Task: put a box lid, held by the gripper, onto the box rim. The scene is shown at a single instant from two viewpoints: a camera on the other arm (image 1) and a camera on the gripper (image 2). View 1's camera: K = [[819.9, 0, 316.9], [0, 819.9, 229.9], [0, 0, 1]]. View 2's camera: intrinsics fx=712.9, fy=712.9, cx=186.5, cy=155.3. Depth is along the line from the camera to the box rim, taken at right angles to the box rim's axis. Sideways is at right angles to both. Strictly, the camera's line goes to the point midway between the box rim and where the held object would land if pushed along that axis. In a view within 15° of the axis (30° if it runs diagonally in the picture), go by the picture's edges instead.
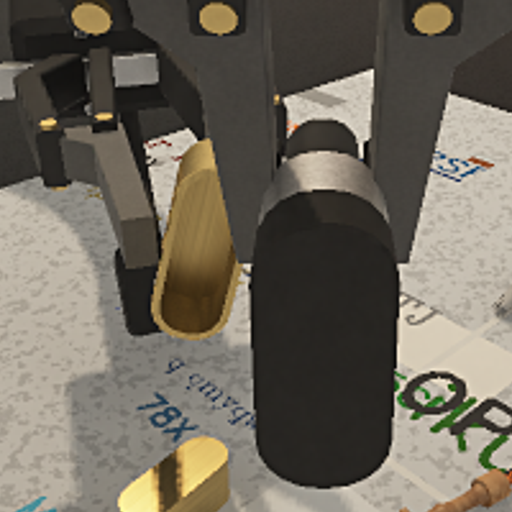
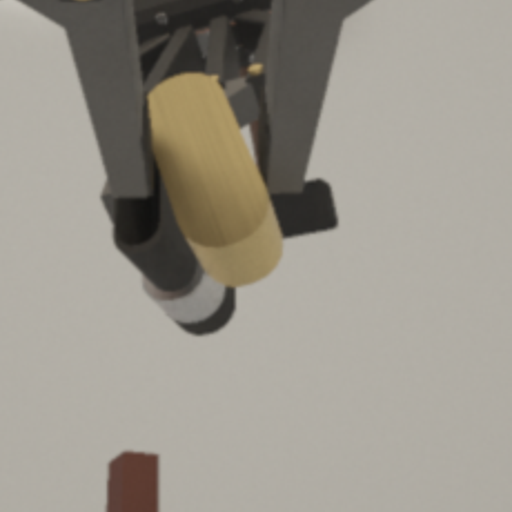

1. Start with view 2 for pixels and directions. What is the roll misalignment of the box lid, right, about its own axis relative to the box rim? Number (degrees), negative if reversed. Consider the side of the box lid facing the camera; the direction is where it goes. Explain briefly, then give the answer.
Across its leading end, its midline runs from (184, 214) to (259, 184)
Matched to the box rim, that would run from (182, 205) to (261, 193)
So it's rolled about 15° right
=> 15

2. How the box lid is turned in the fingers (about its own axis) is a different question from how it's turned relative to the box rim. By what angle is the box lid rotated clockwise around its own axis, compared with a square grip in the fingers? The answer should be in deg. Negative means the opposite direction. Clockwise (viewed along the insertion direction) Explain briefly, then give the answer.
Across its leading end, its midline runs from (184, 214) to (259, 184)
Square in the fingers, that would run from (182, 204) to (261, 194)
So it's rolled about 16° counterclockwise
=> -16

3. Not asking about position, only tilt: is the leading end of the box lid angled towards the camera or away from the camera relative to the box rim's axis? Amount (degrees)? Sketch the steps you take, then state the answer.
Leading end at (221, 199)
10 mm back along its center line: (211, 177)
If it were straight, that would be at (207, 177)
The difference has a component of 2.7 px towards the camera
At about 3.82 px/mm, that's 2.7 / 3.82 = 0.7 mm
Its back end leans asin(0.7 / 10) = 4° that way, so its leading end points away from the camera
=> away, 4°

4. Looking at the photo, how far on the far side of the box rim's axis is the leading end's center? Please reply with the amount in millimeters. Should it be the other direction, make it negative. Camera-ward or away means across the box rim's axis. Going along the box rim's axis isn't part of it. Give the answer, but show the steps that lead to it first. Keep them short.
View 2: leading end at (221, 199), box rim at (138, 186)
View 1: leading end at (203, 258), box rim at (322, 212)
Let g be the gap along the axis, d the offset away from view 2's camera, and s the offset to the right in view 2
s ≈ 14.2 mm
In view 2 it looks -14.0 mm out along the axis: 0.63 g + 0.77 d - 0.05 s = -14.0
In view 1 it looks -26.4 mm across the axis (right is positive): 0.5 d - 0.86 s = -26.4
Solving: g = 13.6 mm, d = -28.4 mm
=> -28.4
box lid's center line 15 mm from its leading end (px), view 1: (204, 230)
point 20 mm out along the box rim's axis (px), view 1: (321, 173)
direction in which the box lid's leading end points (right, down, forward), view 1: [0.10, 0.42, -0.90]
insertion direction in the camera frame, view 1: [0.00, 0.44, -0.90]
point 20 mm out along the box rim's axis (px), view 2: (104, 145)
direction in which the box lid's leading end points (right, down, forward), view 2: [0.25, 0.52, 0.82]
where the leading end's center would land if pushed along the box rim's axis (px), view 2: (239, 226)
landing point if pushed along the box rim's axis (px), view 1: (195, 289)

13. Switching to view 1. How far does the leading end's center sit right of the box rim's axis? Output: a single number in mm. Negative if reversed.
-23.2

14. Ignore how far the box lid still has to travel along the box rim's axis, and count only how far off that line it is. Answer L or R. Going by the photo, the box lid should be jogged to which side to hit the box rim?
R

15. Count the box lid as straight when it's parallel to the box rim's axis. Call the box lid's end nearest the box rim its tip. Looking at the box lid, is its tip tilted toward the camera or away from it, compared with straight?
toward

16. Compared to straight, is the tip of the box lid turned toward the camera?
Yes
